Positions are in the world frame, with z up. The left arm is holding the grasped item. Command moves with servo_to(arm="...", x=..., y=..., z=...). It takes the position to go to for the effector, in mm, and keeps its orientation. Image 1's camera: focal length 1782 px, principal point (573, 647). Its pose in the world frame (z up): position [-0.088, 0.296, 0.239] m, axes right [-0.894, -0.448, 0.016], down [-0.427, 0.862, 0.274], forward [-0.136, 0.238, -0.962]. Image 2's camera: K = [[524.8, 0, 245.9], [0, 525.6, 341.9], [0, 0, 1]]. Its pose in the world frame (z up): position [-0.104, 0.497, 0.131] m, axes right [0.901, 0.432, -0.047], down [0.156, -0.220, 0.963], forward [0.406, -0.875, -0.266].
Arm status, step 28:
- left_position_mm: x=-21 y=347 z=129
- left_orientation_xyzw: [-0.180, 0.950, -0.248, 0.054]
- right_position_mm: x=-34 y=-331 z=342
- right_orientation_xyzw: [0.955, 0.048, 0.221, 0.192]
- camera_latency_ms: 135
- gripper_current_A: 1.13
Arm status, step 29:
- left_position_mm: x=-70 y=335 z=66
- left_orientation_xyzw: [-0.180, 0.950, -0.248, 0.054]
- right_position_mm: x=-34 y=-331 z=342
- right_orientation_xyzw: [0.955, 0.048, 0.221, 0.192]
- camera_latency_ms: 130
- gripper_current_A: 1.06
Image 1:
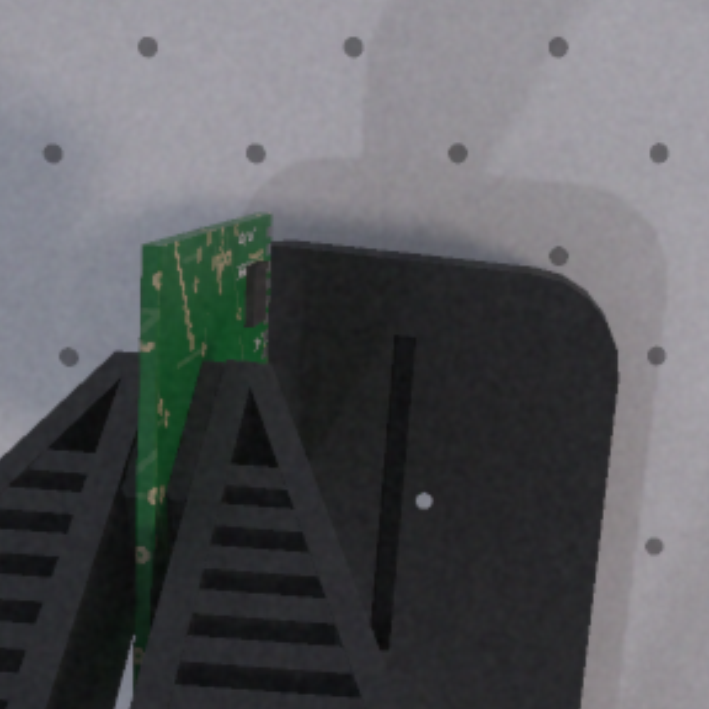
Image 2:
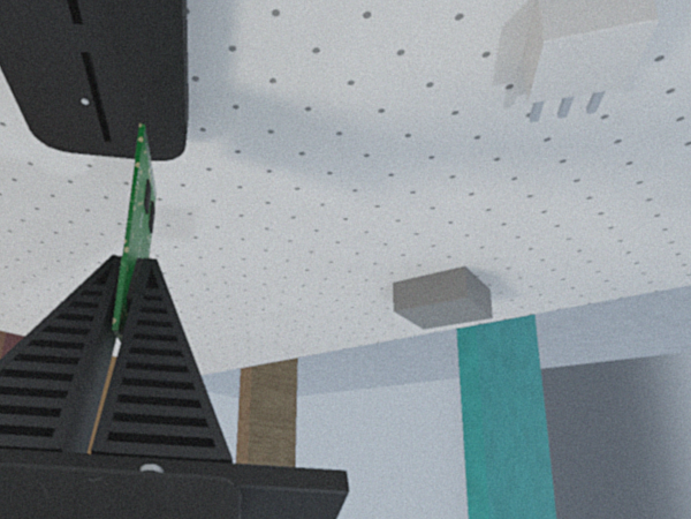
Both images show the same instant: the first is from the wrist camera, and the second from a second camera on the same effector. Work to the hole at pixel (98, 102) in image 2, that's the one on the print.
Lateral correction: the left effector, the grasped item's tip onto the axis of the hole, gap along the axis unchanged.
servo_to(arm="left", x=-90, y=343, z=66)
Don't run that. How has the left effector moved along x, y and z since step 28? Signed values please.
x=-49 y=-12 z=-63
